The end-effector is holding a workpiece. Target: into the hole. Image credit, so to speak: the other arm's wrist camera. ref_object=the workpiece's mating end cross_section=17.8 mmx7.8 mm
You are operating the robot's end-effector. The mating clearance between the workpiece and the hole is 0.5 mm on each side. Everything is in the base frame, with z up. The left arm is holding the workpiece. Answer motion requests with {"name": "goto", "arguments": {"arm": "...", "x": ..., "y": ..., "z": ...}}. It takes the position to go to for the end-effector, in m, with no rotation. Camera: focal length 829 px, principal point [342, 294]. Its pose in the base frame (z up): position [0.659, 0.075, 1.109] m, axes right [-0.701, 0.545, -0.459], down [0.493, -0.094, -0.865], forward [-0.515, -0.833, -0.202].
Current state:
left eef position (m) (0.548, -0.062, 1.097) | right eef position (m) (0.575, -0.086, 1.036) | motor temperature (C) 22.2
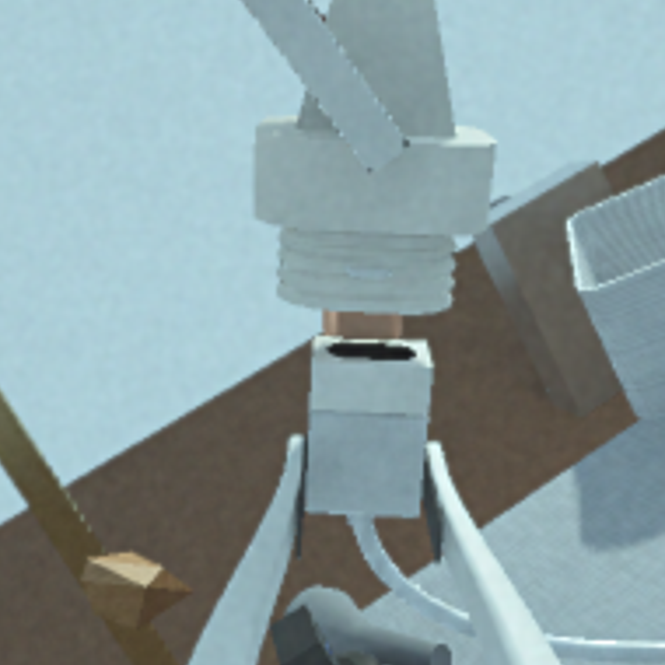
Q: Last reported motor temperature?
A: 22.2 C
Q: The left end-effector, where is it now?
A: (0.548, -0.062, 1.097)
